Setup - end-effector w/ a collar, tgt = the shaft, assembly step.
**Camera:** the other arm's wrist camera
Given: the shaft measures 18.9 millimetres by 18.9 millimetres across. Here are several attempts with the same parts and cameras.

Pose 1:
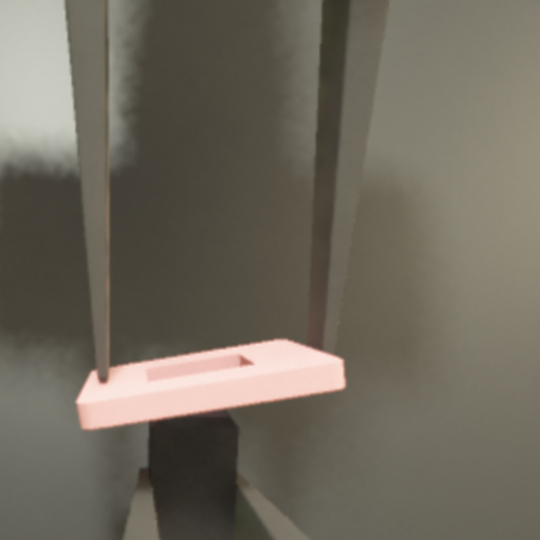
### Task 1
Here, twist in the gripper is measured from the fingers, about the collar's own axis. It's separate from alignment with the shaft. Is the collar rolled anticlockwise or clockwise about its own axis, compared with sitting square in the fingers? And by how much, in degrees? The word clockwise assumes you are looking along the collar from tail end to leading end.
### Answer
0 degrees

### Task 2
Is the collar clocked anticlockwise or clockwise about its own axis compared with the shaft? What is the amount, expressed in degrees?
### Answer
1 degree clockwise

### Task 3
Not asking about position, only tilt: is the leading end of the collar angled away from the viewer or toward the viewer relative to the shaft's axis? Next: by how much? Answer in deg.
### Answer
1 degree toward
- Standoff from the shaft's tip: 0.49 cm

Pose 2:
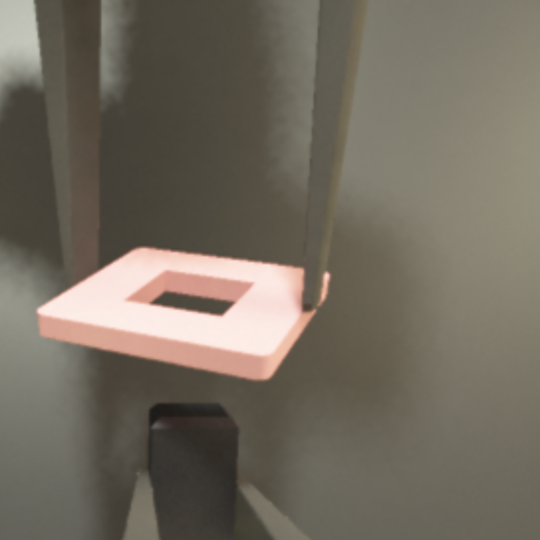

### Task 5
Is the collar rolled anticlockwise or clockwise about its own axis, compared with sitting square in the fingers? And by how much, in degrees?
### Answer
4 degrees clockwise

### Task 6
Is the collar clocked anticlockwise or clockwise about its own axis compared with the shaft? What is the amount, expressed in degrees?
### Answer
27 degrees clockwise

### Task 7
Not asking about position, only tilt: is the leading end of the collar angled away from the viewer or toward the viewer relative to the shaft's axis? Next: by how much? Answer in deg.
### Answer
18 degrees away
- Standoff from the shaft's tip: 2.14 cm

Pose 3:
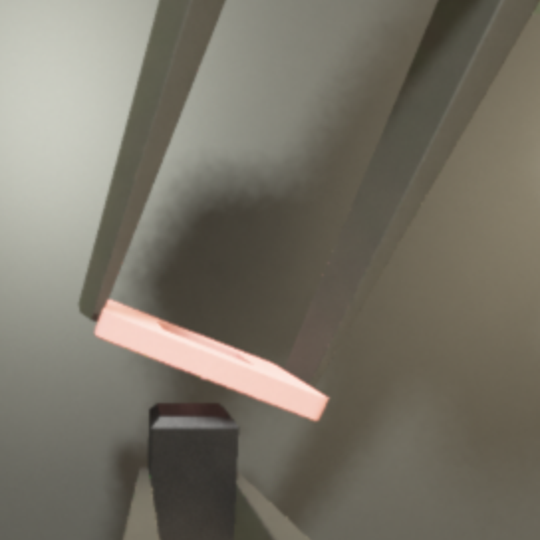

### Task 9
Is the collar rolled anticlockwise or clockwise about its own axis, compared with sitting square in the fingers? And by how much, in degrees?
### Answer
20 degrees clockwise

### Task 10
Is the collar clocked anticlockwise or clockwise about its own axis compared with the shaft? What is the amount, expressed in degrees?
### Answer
1 degree anticlockwise

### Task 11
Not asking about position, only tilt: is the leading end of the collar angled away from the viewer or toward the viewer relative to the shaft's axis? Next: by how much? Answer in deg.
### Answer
2 degrees toward
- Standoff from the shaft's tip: 0.92 cm

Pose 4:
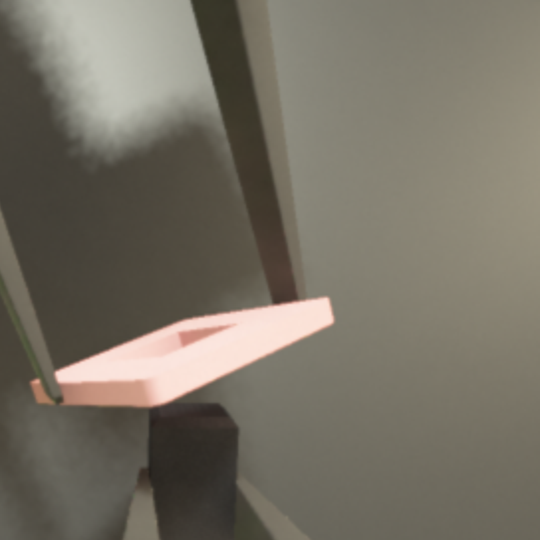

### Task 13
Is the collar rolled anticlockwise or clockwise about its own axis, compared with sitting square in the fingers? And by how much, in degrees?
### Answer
18 degrees anticlockwise

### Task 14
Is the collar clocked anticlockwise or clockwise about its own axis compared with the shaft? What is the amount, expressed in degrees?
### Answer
34 degrees anticlockwise

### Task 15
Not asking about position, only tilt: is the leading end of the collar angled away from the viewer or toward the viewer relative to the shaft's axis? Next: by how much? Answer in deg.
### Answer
2 degrees away
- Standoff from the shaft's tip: 1.01 cm

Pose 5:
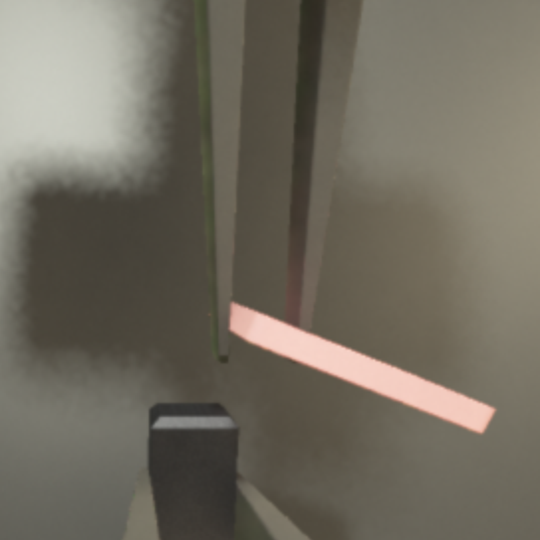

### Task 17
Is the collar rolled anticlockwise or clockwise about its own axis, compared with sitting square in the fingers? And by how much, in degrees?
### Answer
1 degree anticlockwise

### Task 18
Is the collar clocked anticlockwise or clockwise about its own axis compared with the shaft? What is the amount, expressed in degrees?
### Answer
1 degree anticlockwise
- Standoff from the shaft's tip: 0.99 cm

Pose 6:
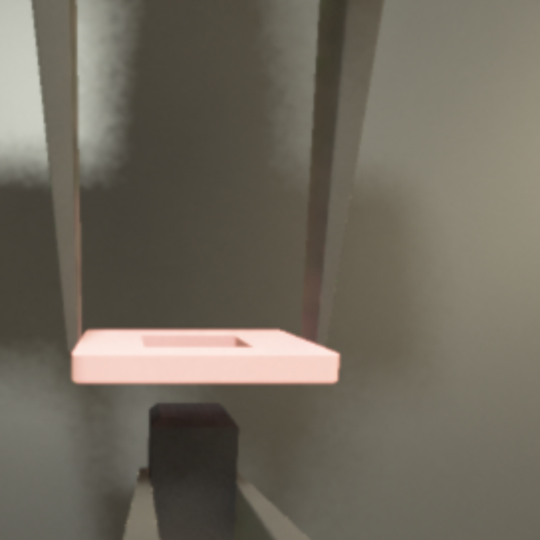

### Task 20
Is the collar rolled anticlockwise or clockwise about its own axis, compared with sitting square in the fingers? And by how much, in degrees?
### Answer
0 degrees

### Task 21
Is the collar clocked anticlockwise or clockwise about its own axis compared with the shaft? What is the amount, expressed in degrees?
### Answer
0 degrees

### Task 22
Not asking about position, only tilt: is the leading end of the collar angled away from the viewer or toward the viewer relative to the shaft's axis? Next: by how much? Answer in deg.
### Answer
0 degrees
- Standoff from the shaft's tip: 1.04 cm

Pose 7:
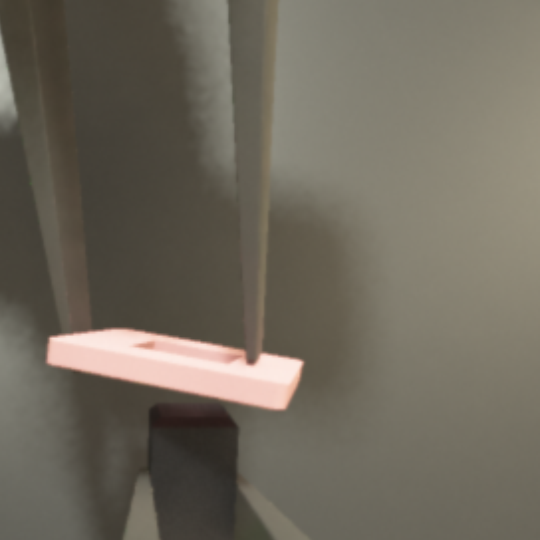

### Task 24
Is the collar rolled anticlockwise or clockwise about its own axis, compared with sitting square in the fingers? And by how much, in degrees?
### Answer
0 degrees

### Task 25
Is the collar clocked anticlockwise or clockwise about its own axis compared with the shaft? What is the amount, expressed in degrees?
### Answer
18 degrees clockwise
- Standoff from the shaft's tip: 0.73 cm

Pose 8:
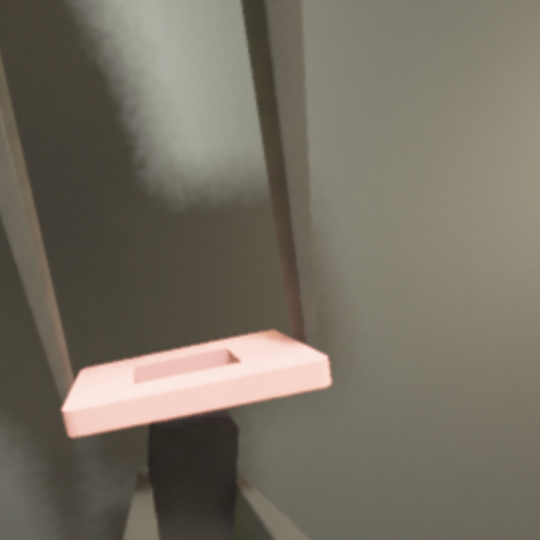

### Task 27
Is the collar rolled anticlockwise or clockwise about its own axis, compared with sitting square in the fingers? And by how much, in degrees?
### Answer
0 degrees

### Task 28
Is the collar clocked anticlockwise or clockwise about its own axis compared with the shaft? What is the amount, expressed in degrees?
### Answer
1 degree clockwise

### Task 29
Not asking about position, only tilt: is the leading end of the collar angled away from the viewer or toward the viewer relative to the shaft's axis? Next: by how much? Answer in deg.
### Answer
2 degrees away
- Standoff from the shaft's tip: 0.55 cm
